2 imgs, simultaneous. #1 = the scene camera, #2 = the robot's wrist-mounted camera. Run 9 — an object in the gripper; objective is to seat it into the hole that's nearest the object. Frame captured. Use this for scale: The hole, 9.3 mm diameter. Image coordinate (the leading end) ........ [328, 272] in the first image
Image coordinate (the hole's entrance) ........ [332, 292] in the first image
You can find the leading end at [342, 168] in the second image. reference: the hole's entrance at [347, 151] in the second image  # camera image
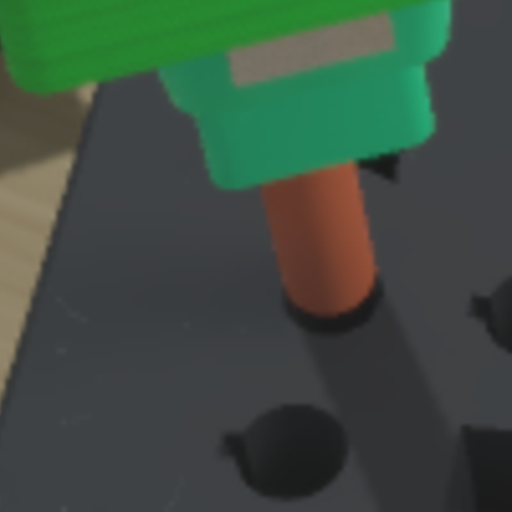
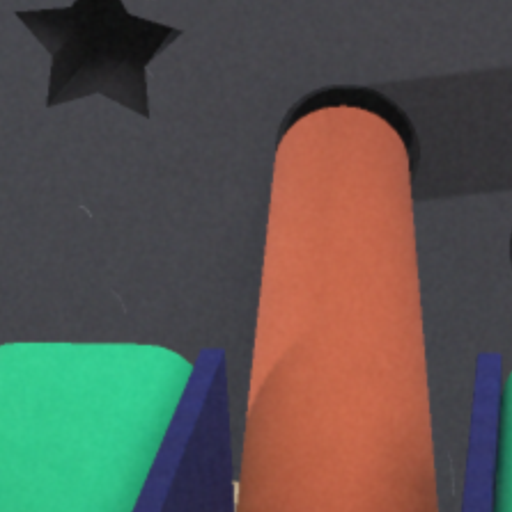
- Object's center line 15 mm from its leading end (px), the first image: [312, 197]
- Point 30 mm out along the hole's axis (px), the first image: [292, 108]
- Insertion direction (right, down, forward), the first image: [0.08, 0.68, 0.73]
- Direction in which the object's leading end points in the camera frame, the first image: [0.06, 0.59, 0.80]
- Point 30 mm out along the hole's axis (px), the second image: [278, 361]
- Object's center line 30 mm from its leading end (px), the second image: [339, 393]
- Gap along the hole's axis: 3.3 mm
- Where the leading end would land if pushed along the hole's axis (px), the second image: [348, 150]
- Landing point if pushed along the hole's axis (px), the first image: [333, 292]

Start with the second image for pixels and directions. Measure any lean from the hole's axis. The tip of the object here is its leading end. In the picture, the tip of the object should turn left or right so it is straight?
right

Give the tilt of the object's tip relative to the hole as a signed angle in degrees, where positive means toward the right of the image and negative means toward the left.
-7°

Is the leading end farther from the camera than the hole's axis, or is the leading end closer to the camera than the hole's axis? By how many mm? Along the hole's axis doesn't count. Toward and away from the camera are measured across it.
Closer, 0.1 mm
